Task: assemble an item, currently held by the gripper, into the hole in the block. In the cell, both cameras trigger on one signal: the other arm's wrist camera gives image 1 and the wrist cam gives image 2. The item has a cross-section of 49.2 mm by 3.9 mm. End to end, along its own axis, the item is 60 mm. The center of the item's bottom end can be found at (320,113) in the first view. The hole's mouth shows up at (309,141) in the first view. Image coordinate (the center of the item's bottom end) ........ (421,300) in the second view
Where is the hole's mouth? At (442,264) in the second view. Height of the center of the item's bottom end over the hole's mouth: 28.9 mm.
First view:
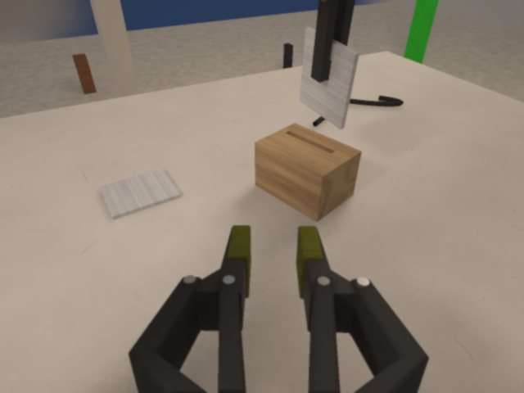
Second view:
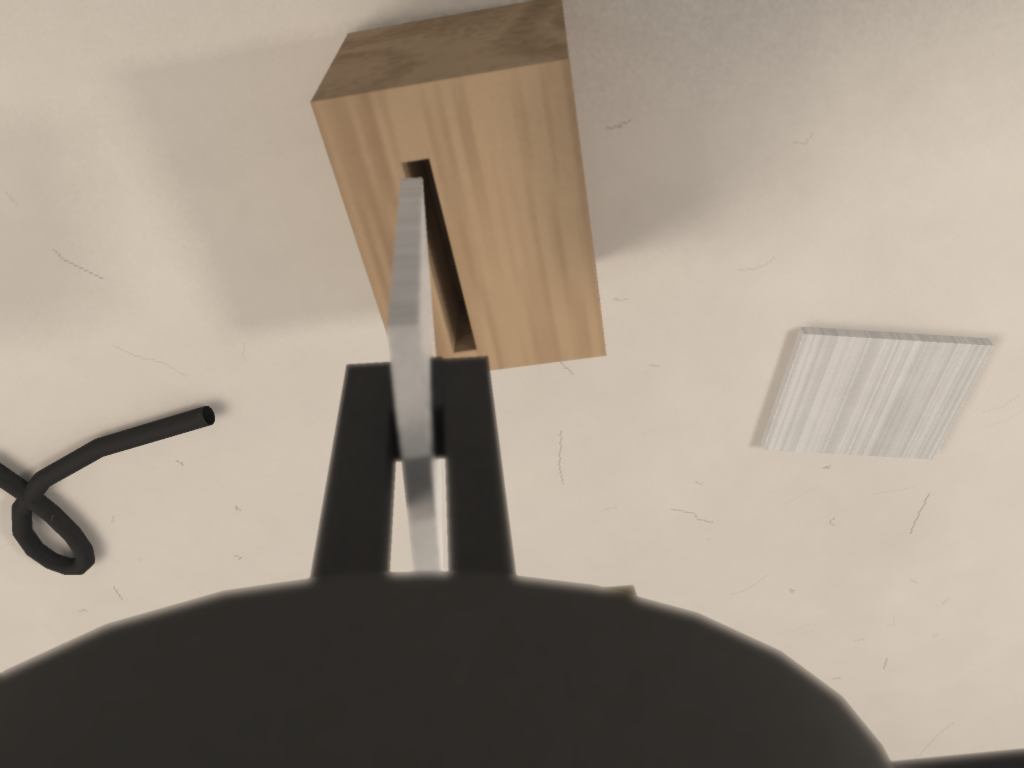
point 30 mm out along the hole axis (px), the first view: (312,109)
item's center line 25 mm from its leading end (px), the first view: (324,86)
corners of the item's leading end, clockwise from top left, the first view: (299,100), (302,99), (344,128), (340,130)
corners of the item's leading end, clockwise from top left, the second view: (400,178), (422,177), (439,404), (421,405)
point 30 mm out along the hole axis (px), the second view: (430,340)
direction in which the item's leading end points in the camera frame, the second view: [-0.09, -0.51, 0.85]
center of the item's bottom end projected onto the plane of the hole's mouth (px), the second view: (434,229)
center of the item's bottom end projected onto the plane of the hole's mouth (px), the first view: (317,145)

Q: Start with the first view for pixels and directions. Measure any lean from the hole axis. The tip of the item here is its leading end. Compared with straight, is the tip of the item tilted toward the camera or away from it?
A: The tip is tilted 10° away from the camera.

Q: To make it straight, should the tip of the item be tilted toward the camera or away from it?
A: The tip should be tilted 10° toward the camera.

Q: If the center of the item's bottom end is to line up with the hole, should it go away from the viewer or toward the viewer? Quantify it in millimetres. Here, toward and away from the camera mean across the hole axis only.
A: away, 5.6 mm

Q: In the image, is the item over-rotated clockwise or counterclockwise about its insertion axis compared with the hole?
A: clockwise

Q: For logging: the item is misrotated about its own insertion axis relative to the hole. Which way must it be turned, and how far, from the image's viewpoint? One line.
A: counterclockwise 9 degrees
